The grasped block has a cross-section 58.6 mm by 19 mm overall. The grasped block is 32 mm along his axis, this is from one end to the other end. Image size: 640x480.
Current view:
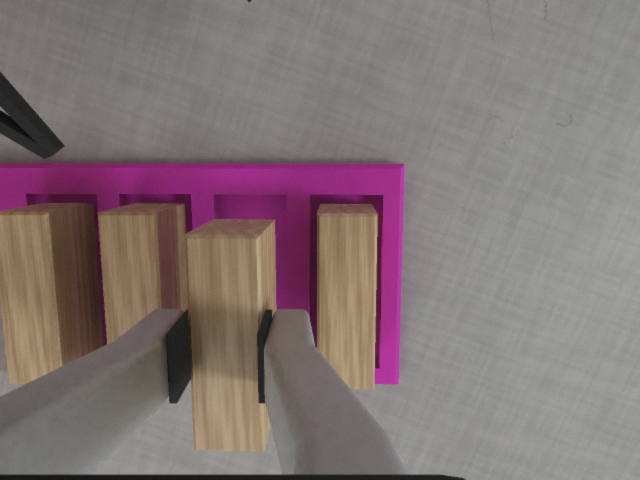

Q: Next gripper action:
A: Move the grasped block 3.3 mm left. Then guide it straight in.
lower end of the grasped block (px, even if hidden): (246, 310)
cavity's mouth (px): (251, 283)
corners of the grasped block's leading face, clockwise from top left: (216, 221), (272, 221), (275, 394), (222, 393)
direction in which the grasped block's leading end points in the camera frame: [0.04, -0.17, 0.99]
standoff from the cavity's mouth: 29.4 mm
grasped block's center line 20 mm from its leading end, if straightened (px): (234, 332)
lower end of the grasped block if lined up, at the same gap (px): (236, 306)
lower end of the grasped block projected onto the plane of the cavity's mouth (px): (260, 286)
